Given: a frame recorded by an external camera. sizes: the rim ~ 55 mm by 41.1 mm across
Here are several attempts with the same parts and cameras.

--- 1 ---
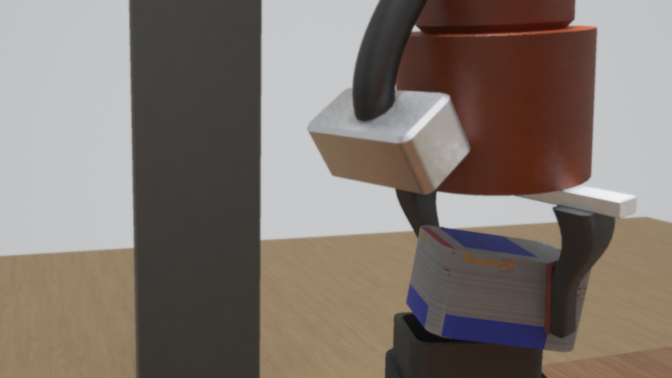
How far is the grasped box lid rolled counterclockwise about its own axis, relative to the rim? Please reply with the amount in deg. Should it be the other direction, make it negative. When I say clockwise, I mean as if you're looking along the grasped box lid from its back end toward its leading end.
1
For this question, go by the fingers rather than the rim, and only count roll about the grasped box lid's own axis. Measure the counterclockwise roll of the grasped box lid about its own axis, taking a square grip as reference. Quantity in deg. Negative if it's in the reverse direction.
-30
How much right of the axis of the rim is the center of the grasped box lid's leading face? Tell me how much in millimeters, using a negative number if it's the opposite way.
8.1
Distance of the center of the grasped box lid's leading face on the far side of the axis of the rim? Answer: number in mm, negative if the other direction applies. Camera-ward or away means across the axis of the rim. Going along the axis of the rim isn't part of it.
-10.0
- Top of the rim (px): [465, 326]
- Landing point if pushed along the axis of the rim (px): [485, 336]
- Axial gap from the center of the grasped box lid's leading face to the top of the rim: 4.7 mm

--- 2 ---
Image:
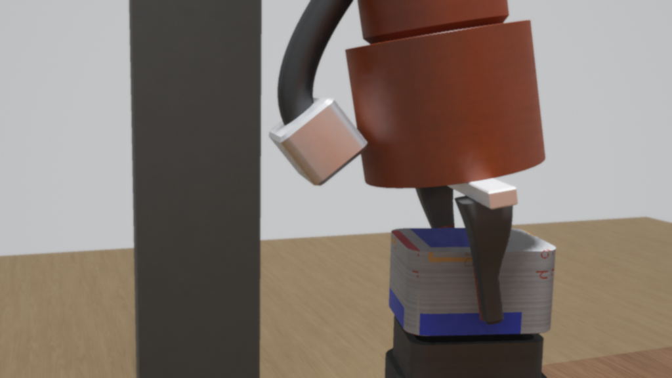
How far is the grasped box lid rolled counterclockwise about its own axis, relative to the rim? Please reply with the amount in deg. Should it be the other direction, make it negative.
0
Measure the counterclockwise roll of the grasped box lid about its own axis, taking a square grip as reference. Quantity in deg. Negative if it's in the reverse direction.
0
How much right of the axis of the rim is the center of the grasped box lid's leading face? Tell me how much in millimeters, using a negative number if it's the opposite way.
0.0
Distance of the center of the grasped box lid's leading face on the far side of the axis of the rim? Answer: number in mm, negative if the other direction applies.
0.0
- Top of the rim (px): [465, 326]
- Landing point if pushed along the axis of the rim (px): [465, 326]
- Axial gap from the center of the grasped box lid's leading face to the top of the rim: 4.4 mm

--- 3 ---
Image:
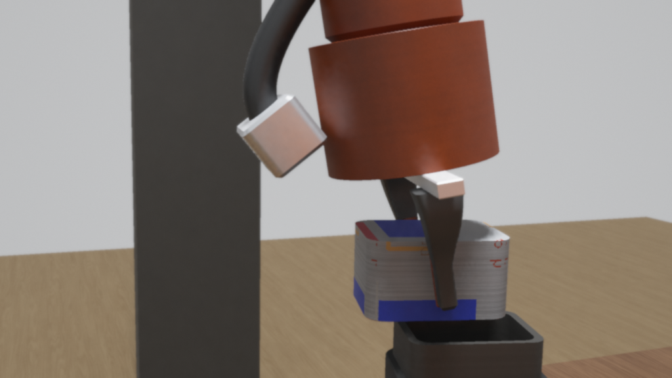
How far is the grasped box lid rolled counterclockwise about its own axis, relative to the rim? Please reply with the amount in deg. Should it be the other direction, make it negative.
0
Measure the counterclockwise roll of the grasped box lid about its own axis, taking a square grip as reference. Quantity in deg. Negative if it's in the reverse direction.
0
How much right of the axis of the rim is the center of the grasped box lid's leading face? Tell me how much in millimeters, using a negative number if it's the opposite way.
-17.0
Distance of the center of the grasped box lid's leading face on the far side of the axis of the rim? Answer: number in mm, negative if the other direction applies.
11.0
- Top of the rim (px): [465, 326]
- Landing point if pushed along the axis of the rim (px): [425, 315]
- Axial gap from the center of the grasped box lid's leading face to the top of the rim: 5.2 mm

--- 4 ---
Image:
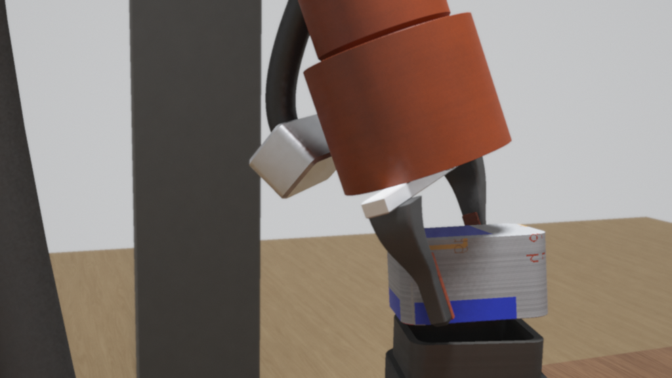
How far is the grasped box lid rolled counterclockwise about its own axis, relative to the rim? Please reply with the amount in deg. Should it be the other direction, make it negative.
-2
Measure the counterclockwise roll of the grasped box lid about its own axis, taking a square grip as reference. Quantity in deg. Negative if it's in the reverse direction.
32
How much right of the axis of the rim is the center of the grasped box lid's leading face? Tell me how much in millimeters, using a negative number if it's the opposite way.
-0.7
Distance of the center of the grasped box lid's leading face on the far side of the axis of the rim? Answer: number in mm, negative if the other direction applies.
3.6
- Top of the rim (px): [465, 326]
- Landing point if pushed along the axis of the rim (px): [464, 323]
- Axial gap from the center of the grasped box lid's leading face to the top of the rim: 6.2 mm

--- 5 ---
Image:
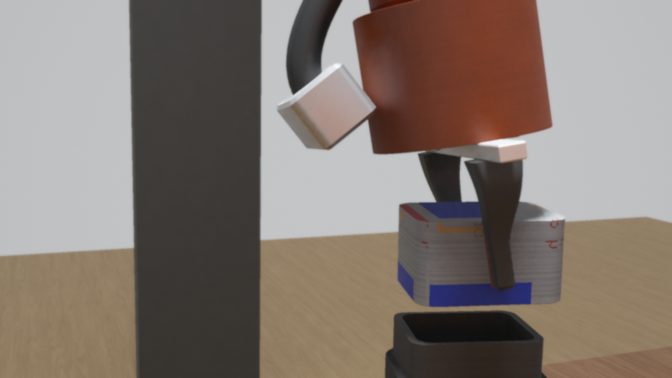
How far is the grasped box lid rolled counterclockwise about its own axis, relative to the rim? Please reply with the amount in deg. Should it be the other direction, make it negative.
0
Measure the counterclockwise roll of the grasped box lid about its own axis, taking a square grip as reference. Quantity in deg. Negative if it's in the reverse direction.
0
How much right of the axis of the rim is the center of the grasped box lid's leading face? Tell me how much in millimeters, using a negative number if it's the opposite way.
3.2
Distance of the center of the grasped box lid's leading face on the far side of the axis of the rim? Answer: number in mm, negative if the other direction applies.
1.3
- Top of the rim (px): [465, 326]
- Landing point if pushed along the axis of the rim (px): [473, 326]
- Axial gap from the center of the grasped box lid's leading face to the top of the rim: 16.0 mm

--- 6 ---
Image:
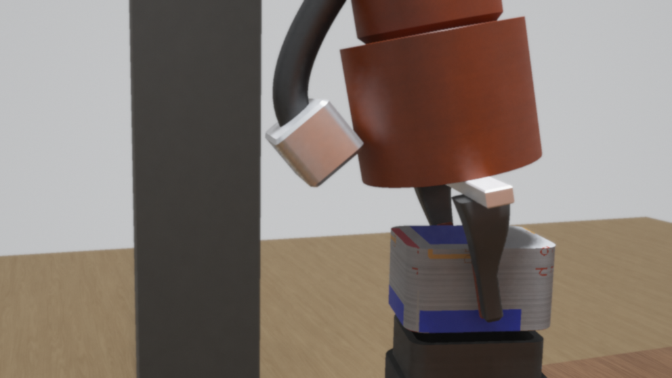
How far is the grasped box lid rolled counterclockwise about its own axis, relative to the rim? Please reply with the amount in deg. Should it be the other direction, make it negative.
0
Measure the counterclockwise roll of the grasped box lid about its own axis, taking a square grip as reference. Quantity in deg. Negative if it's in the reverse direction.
0
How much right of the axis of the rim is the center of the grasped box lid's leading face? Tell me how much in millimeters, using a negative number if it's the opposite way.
-0.2
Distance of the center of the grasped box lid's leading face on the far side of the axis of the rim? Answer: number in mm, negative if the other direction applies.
0.2
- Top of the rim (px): [465, 326]
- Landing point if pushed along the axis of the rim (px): [465, 326]
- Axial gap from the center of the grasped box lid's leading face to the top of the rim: 5.5 mm

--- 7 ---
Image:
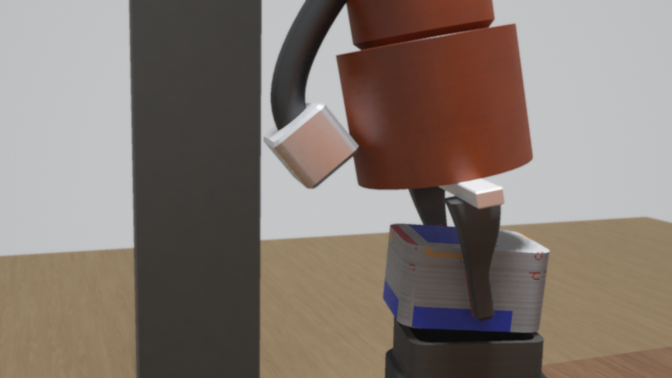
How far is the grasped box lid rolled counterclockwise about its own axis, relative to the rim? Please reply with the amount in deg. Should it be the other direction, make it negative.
0
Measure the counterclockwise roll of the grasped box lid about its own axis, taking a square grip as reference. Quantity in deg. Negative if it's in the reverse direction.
0
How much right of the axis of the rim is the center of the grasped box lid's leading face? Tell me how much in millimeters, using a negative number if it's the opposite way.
-3.5
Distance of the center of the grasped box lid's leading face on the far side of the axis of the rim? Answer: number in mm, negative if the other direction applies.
7.0
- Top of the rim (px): [465, 326]
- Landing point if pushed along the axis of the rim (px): [457, 320]
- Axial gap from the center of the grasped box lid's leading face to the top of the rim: 3.5 mm

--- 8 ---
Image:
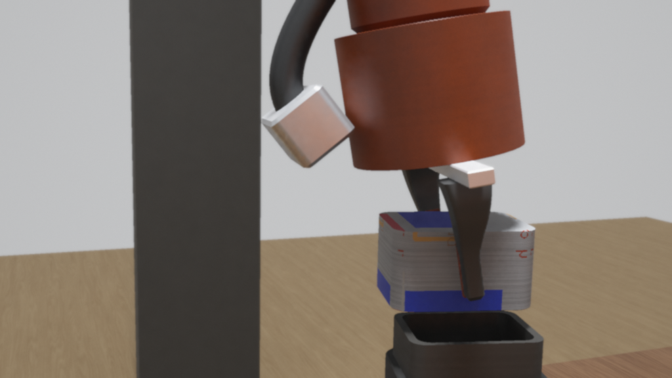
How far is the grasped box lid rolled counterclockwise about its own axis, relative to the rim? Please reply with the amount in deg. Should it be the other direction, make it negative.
0
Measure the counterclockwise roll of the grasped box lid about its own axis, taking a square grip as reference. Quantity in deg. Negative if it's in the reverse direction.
0
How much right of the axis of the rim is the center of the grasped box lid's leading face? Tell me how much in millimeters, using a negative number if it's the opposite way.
-7.0
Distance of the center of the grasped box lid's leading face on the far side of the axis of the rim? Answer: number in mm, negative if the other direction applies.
13.5
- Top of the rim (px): [465, 326]
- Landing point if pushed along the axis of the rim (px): [449, 315]
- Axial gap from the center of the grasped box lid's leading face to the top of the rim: 9.1 mm
